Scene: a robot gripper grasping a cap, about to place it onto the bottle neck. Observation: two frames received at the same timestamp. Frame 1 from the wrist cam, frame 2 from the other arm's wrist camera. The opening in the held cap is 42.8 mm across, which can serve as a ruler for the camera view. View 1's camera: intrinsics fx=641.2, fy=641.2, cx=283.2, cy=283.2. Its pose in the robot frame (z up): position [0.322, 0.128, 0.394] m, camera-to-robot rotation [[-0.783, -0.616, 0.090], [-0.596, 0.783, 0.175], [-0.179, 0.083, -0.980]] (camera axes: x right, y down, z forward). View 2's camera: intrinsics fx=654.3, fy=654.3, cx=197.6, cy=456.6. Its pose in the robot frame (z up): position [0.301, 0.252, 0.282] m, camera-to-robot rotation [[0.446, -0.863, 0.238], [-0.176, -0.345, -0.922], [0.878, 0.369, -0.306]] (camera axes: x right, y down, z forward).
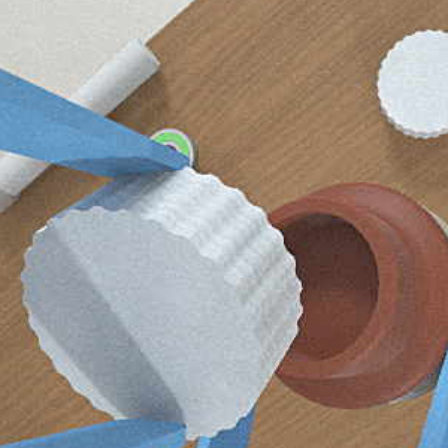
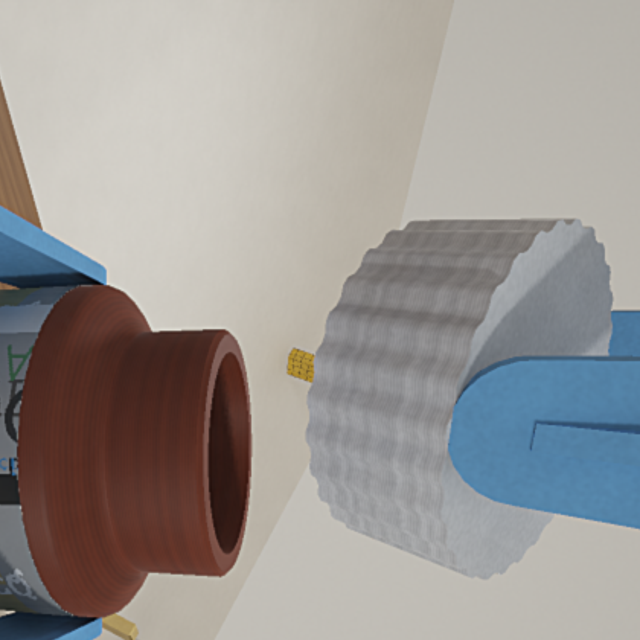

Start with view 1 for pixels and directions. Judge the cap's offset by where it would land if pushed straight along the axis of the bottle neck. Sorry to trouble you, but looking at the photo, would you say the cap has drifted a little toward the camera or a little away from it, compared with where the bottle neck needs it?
away
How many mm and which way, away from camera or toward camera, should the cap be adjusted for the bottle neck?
11.2 mm toward the camera.
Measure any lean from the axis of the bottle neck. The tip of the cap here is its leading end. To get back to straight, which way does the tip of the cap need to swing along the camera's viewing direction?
Toward the camera
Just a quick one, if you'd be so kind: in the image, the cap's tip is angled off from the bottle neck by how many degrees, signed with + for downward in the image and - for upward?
-33°
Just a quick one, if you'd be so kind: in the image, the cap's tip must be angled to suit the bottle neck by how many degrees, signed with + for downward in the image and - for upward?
+33°
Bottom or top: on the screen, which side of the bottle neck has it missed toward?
bottom
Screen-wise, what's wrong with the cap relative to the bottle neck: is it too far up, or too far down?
It's too far down on the screen.
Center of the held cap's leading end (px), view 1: [189, 279]
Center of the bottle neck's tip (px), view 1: [307, 285]
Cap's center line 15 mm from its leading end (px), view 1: [148, 321]
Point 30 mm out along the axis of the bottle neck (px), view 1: [233, 269]
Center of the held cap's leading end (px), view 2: [407, 384]
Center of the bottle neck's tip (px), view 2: [231, 453]
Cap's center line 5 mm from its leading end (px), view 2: [437, 390]
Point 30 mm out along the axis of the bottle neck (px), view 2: [420, 455]
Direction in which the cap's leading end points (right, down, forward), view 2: [-0.66, -0.25, 0.71]
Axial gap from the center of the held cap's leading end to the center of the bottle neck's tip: 27.6 mm
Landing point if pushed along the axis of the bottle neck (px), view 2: [226, 386]
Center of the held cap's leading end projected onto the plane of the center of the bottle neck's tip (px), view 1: [262, 292]
